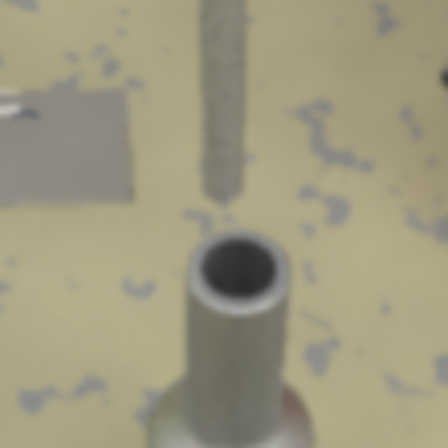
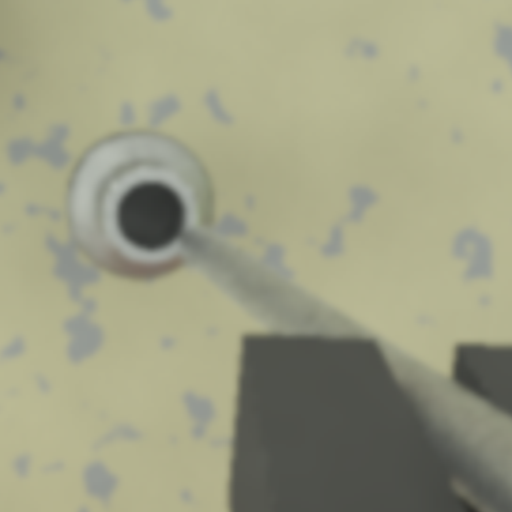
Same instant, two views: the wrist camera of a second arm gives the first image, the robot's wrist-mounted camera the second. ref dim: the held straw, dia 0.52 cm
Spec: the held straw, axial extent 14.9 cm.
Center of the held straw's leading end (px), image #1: (222, 187)
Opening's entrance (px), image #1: (239, 268)
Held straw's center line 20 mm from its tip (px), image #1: (223, 66)
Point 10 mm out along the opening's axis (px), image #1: (241, 217)
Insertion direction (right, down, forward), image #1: [-0.03, 0.54, 0.84]
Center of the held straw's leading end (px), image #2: (198, 245)
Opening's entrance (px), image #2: (151, 215)
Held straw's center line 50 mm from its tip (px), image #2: (261, 291)
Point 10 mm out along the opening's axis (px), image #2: (154, 219)
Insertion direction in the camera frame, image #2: [0.00, 0.09, 1.00]
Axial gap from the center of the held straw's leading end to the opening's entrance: 8 mm
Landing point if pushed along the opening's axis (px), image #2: (194, 242)
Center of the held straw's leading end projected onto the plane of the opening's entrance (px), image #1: (221, 227)
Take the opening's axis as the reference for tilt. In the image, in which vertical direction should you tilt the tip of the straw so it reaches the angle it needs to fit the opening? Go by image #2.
Down
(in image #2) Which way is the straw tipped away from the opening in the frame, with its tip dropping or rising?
rising
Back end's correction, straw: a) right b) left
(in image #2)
b
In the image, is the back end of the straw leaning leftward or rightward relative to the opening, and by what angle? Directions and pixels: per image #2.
Rightward, 3°
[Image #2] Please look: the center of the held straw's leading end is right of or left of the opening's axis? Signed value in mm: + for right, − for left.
6
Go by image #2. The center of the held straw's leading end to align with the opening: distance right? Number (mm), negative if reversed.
-6
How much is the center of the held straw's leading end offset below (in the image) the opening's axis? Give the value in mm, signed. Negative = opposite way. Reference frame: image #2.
3
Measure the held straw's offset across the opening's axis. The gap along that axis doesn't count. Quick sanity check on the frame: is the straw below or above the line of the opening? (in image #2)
Below
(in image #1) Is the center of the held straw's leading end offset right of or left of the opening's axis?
Left
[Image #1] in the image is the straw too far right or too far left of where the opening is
too far left
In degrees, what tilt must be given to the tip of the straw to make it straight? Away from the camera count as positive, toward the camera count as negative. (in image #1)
+3°
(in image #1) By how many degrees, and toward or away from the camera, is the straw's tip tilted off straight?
3 degrees, toward the camera.
